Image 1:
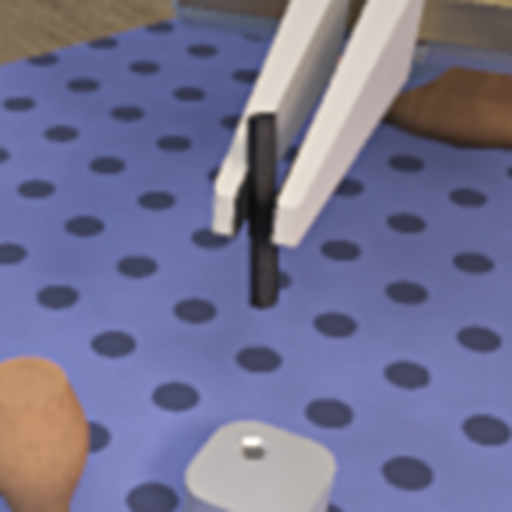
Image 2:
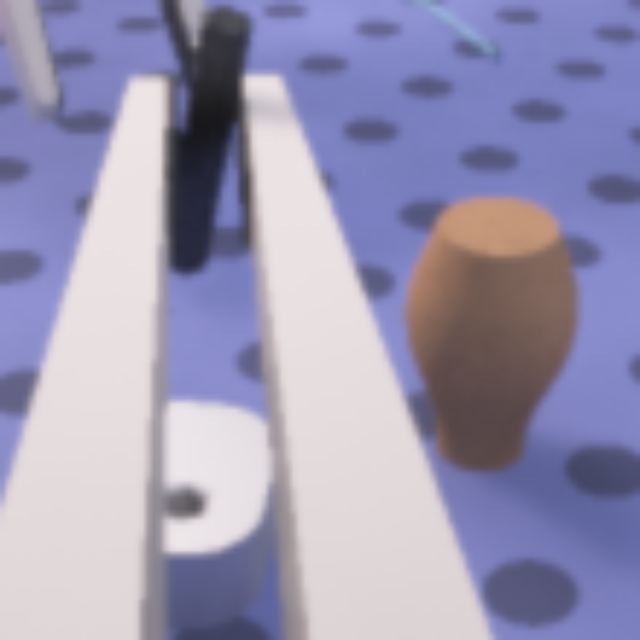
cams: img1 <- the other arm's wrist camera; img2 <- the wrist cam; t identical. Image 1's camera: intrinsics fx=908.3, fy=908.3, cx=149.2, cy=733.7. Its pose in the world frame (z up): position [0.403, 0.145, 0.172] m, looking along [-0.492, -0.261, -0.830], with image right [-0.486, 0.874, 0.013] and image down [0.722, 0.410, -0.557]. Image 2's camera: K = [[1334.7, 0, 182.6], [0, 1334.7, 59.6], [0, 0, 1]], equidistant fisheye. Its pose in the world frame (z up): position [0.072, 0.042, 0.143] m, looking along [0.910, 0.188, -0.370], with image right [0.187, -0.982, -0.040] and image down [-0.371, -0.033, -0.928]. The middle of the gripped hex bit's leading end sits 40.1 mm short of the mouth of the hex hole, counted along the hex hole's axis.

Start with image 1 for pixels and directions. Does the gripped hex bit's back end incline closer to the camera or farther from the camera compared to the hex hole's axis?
Farther

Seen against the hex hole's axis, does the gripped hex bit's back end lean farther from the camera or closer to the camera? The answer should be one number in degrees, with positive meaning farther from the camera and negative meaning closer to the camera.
12

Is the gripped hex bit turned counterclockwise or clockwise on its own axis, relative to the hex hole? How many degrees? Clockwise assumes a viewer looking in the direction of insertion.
Can't tell exactly from this view: somewhere between 15° clockwise and 31° counterclockwise. A closer look or another angle would help.

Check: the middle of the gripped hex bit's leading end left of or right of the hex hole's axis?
Left

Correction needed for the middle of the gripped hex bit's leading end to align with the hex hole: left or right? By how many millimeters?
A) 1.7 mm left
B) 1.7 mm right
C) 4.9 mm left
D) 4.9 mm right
B

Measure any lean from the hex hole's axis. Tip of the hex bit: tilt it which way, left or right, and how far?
8° to the left

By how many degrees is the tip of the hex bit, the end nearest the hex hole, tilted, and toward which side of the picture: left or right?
8° to the right

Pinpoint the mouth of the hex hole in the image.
(252, 449)

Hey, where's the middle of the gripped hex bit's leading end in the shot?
(264, 305)

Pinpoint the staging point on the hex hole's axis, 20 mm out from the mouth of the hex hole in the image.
(261, 382)

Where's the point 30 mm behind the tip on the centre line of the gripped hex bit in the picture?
(261, 152)

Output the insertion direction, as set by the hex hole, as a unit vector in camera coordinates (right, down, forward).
[-0.01, 0.56, 0.83]

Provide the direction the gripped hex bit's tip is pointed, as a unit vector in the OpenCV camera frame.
[0.10, 0.72, 0.69]

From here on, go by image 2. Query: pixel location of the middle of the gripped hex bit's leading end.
(183, 262)

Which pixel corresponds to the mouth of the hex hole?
(183, 501)

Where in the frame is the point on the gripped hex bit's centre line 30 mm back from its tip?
(218, 67)

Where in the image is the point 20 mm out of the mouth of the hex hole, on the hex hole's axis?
(177, 391)

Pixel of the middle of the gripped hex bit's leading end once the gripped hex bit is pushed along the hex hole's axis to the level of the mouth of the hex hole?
(194, 498)

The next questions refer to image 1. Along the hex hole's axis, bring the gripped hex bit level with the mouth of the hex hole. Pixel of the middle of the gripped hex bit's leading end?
(246, 449)

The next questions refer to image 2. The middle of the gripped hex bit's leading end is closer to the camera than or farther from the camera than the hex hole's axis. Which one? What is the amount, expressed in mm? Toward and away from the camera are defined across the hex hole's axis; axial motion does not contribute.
Farther, 0.6 mm
